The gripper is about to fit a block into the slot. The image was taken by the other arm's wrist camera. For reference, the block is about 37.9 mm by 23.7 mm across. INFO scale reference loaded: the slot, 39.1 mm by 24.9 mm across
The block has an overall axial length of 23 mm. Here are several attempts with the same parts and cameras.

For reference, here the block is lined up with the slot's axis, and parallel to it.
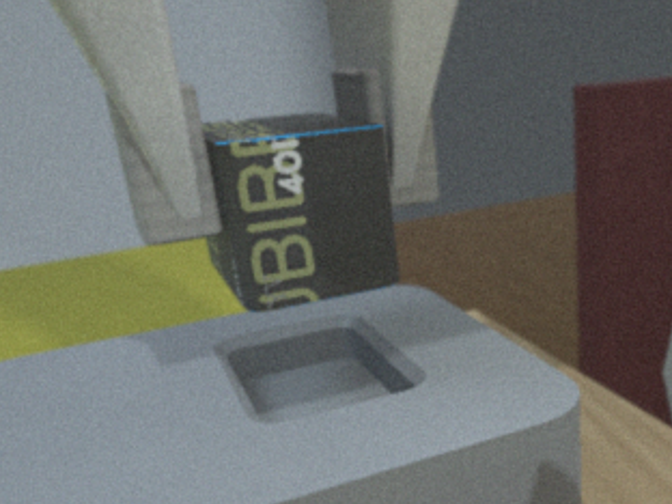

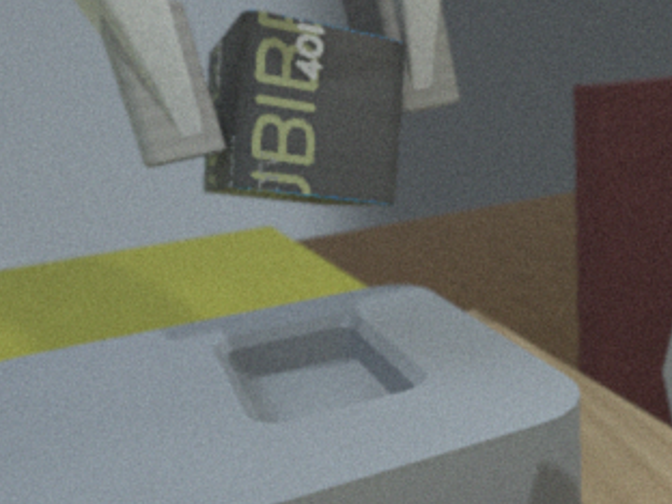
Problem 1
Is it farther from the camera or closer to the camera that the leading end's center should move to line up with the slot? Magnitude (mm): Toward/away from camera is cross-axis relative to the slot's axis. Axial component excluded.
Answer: Closer, 2.5 mm

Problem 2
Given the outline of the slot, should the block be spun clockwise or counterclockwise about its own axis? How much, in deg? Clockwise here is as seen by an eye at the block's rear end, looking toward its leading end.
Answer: 0°
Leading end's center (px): (292, 198)
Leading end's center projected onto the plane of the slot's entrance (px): (316, 354)
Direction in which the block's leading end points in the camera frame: [-0.09, 0.99, 0.13]

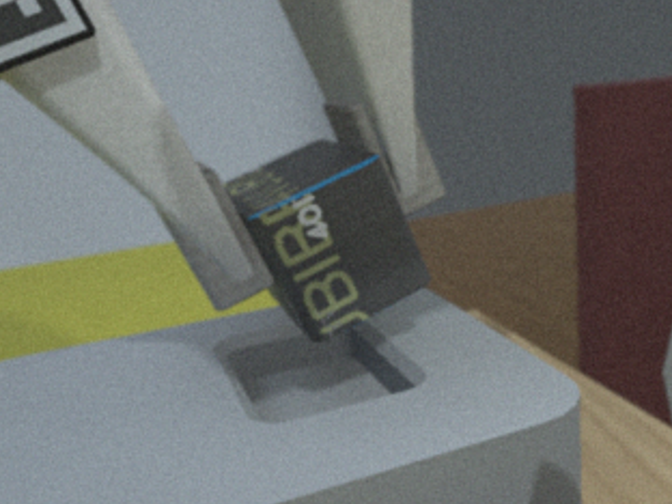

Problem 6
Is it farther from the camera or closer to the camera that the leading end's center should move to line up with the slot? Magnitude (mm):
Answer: Closer, 15.1 mm

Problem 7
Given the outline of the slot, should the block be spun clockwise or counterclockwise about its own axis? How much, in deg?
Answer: 0°
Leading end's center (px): (345, 287)
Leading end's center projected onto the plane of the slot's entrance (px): (350, 326)
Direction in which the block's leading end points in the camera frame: [0.33, 0.82, 0.47]

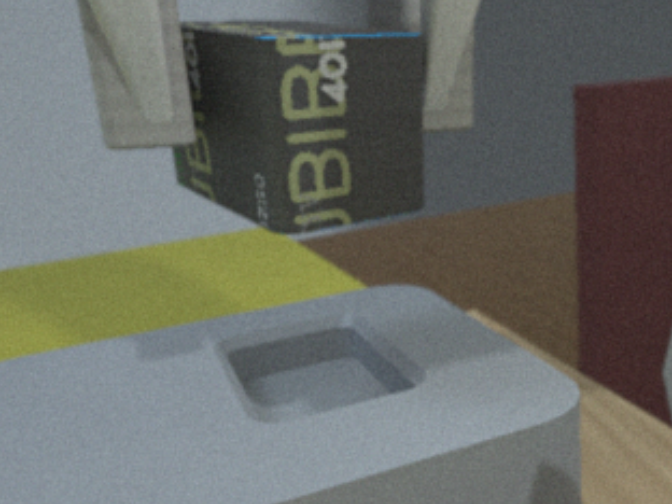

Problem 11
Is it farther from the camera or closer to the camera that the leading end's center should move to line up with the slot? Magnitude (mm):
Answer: Farther, 7.5 mm

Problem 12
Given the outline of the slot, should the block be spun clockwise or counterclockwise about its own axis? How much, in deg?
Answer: Clockwise, 13°
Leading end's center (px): (295, 194)
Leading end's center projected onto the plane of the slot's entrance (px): (323, 374)
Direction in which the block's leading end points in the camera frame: [-0.02, 0.90, 0.43]

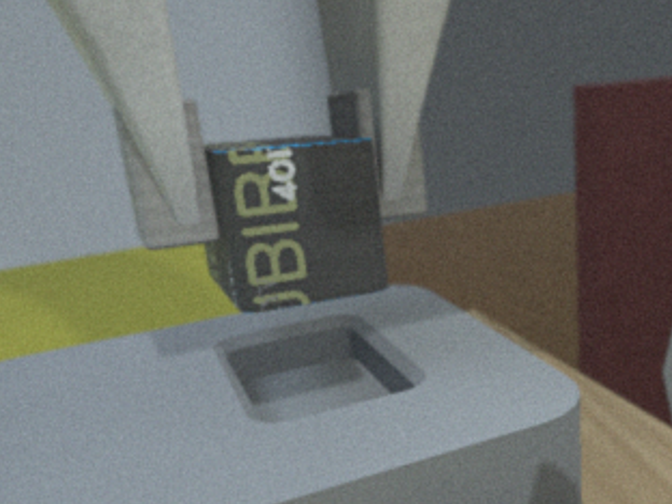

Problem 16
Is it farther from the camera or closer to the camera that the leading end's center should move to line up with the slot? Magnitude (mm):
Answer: Closer, 5.5 mm

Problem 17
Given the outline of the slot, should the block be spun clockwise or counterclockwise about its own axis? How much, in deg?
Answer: 0°
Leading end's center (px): (292, 280)
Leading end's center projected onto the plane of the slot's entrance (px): (304, 350)
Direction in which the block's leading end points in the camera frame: [0.06, 0.95, 0.31]

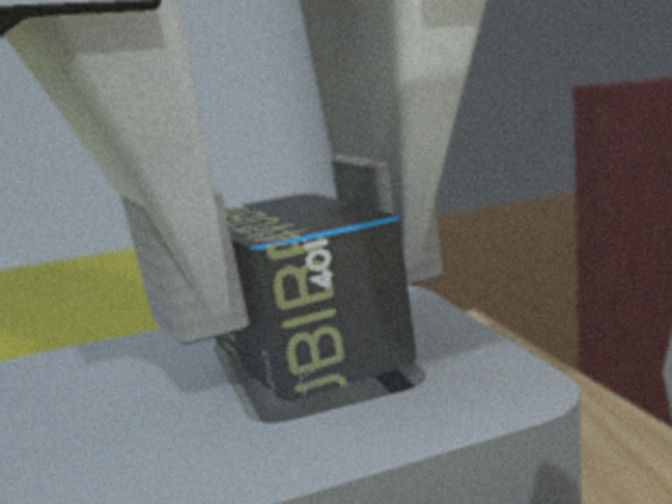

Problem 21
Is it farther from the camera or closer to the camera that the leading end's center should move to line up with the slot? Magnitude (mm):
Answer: Farther, 0.1 mm

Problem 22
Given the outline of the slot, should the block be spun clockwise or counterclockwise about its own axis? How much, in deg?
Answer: Clockwise, 8°
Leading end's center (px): (311, 349)
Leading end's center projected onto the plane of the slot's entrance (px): (312, 360)
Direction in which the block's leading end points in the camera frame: [0.08, 0.93, 0.37]

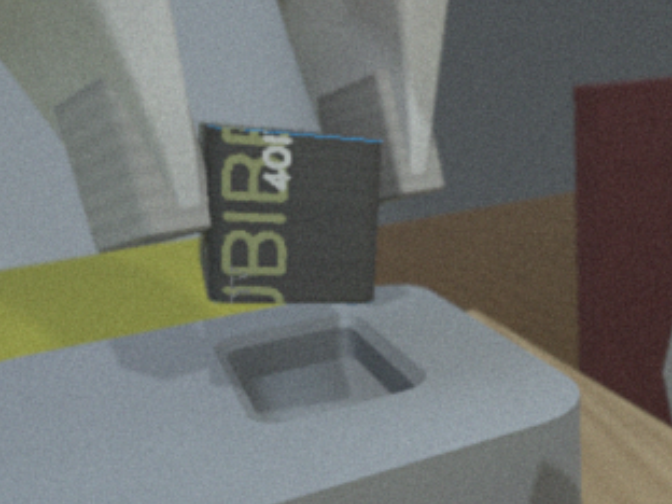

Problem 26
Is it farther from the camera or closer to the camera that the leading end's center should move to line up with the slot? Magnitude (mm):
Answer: Farther, 1.7 mm

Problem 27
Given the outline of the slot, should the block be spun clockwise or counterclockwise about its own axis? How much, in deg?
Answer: Counterclockwise, 5°
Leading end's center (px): (279, 278)
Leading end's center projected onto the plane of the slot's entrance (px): (294, 366)
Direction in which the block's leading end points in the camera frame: [-0.09, 0.96, 0.26]

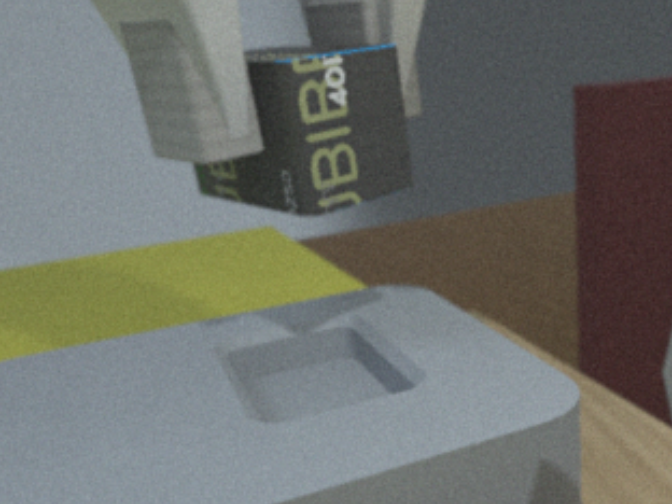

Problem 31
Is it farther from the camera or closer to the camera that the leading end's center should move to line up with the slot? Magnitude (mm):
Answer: Closer, 17.4 mm

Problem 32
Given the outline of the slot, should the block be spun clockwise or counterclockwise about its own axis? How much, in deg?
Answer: Clockwise, 20°
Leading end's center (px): (304, 189)
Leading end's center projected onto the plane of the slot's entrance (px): (324, 325)
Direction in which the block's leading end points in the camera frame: [0.08, 0.90, 0.43]
